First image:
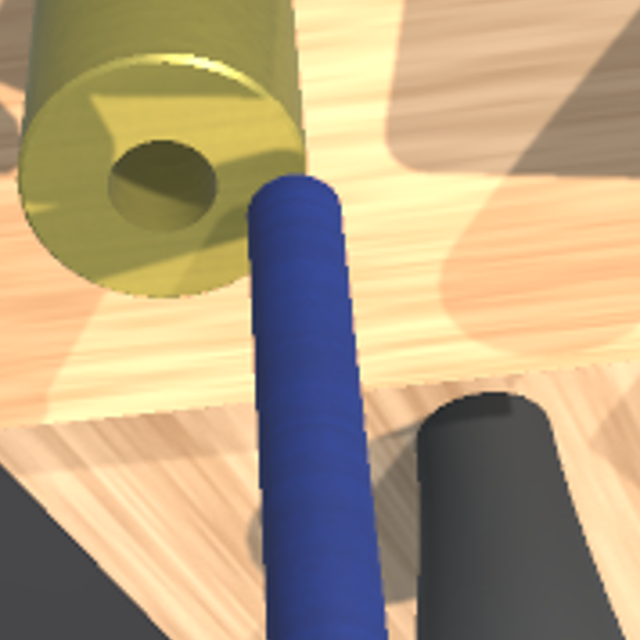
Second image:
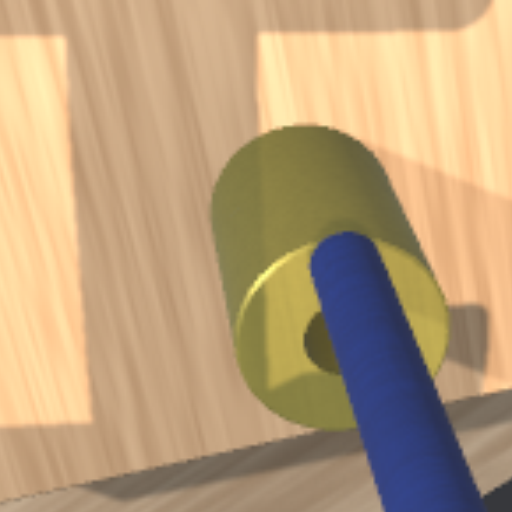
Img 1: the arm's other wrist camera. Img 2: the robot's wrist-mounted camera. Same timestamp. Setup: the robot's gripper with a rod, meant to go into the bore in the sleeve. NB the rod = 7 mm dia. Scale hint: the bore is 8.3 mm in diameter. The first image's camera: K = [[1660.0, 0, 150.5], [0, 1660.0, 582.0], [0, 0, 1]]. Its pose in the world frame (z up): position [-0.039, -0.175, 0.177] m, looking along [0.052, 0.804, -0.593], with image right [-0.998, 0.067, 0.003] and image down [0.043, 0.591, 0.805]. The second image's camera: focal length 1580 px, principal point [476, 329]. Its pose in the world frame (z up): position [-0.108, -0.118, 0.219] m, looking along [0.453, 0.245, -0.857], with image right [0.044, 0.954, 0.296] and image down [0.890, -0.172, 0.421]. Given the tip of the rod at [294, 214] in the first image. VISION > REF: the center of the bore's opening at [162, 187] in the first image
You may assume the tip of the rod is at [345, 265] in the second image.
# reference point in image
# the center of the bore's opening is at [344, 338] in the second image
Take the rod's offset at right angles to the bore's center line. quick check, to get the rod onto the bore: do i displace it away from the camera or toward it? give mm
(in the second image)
away from the camera, 9.5 mm
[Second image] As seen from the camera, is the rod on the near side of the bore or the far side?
near
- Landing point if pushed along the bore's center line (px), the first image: [291, 185]
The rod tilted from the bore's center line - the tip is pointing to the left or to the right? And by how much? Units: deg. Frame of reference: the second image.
0.0°
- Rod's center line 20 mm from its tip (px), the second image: [379, 359]
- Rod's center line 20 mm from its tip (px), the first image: [308, 397]
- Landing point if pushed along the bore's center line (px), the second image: [340, 250]
